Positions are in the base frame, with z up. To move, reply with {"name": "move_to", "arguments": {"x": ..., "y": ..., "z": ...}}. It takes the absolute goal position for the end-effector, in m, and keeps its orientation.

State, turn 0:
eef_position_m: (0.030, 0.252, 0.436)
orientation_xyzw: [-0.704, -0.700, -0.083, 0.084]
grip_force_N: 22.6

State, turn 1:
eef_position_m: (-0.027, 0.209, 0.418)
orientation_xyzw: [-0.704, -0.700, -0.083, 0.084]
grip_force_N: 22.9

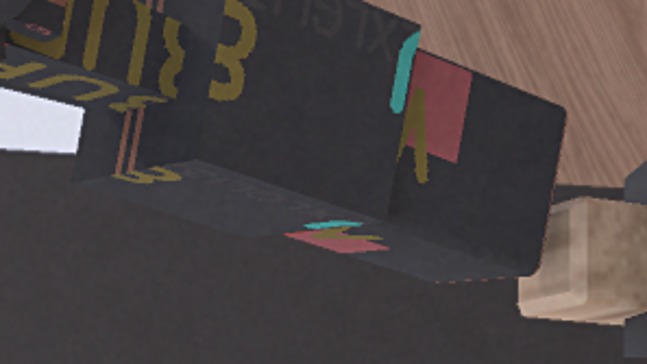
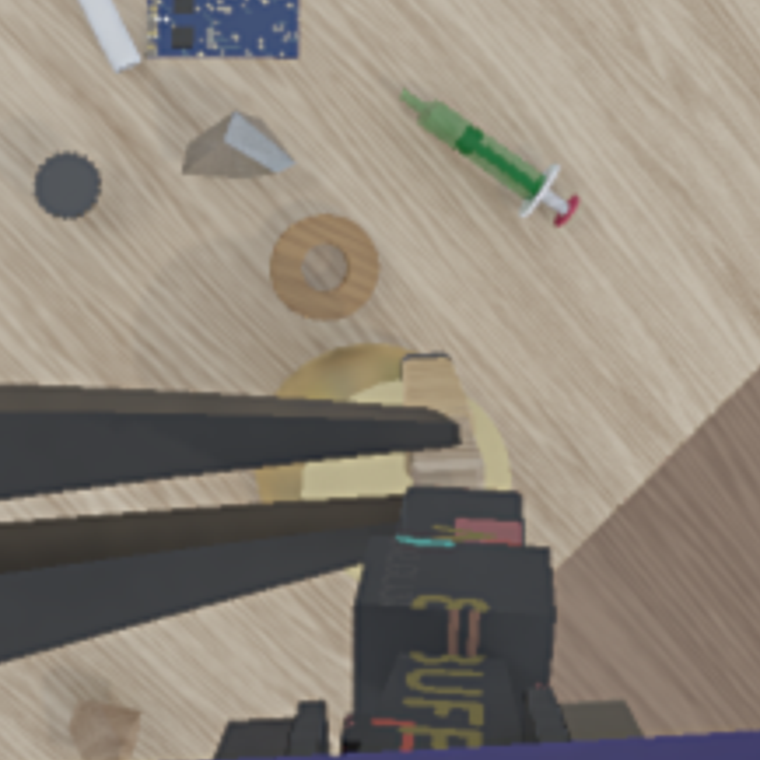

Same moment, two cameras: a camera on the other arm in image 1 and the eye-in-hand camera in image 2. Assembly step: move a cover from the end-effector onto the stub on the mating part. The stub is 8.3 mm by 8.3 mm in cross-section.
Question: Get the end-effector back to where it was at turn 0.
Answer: {"name": "move_to", "arguments": {"x": 0.030, "y": 0.252, "z": 0.436}}
